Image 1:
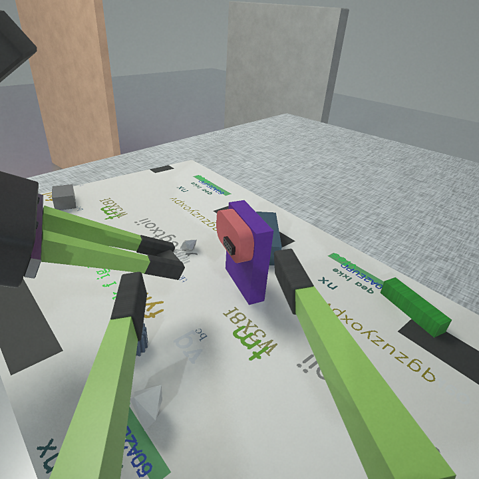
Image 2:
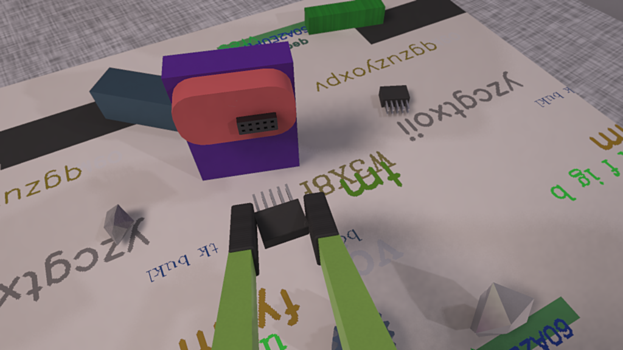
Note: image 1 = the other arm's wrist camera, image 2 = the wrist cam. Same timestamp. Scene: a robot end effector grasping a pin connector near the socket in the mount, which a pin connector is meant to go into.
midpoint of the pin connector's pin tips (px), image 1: (185, 255)
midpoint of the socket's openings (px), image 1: (227, 246)
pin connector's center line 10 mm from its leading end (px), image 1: (174, 259)
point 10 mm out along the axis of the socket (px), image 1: (216, 248)
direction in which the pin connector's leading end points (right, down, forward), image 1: [0.83, -0.33, 0.45]
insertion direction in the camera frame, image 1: [0.91, -0.17, 0.37]
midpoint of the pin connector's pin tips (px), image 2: (270, 191)
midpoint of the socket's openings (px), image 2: (257, 126)
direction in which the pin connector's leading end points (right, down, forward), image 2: [-0.35, -0.80, 0.49]
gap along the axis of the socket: 37.8 mm
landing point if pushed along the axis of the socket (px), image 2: (260, 126)
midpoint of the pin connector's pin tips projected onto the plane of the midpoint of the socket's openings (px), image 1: (227, 247)

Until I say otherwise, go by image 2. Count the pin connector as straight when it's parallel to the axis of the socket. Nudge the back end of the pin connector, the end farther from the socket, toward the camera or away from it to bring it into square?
Toward the camera

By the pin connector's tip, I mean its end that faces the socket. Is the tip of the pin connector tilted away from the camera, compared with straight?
No

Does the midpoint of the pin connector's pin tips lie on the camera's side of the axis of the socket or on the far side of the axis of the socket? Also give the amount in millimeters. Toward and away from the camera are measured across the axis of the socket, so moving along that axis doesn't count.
far side, 0.1 mm

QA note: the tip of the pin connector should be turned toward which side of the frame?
Right

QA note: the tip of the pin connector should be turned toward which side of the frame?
Right
